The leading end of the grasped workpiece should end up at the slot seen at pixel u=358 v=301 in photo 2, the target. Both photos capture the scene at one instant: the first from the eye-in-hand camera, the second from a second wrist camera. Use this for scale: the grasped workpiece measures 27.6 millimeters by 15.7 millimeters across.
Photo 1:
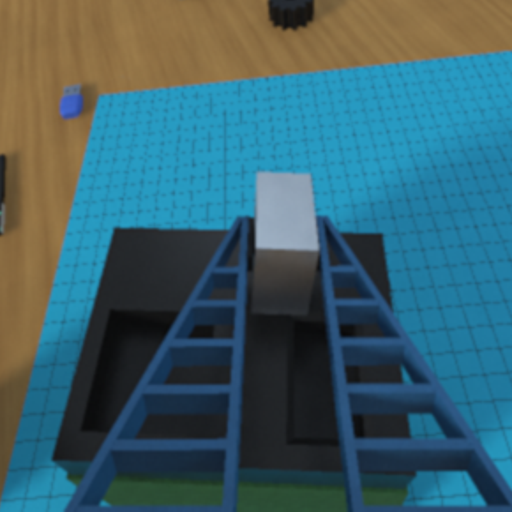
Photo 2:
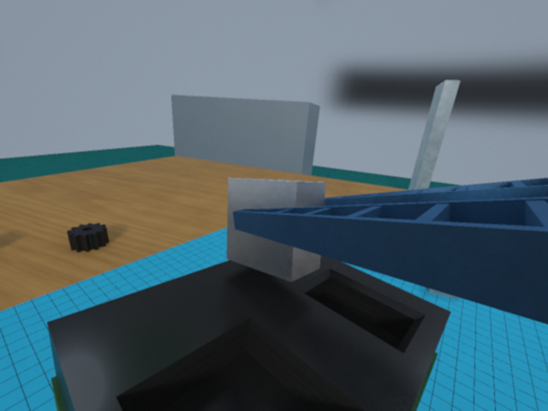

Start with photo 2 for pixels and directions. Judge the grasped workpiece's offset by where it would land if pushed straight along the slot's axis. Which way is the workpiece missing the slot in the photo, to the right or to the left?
It's missing it to the left.
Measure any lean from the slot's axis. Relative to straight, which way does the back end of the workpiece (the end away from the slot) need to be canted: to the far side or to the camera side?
Camera side
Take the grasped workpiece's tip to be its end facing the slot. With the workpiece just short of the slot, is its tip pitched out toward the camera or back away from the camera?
Out toward the camera
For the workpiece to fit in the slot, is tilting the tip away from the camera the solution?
Yes
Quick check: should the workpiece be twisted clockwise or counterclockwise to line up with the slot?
clockwise
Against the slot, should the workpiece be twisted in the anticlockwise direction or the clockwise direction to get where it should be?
clockwise
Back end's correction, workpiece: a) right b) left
a
